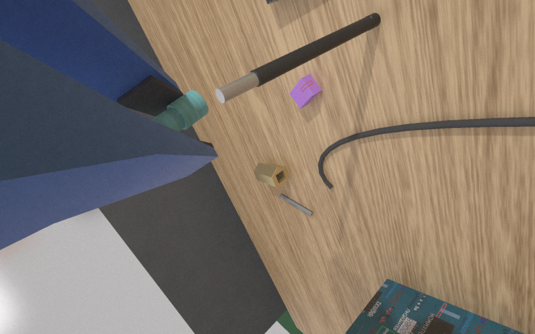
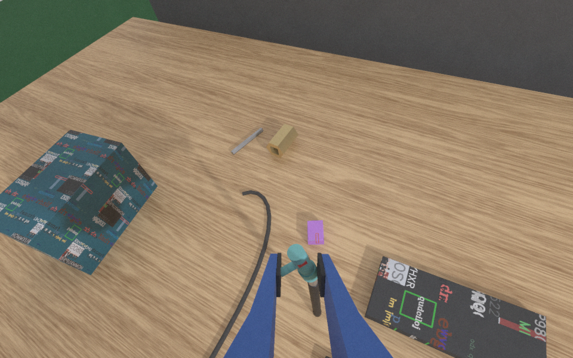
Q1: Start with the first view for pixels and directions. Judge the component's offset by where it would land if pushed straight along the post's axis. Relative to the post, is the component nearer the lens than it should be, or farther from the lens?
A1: Nearer
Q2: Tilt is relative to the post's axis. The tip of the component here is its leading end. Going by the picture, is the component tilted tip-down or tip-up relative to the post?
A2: tip-up
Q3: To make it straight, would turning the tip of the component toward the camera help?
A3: Yes
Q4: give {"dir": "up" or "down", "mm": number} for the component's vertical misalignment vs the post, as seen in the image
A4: {"dir": "up", "mm": 1.4}
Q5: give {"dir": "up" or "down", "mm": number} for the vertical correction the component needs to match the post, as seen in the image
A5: {"dir": "down", "mm": 1.4}
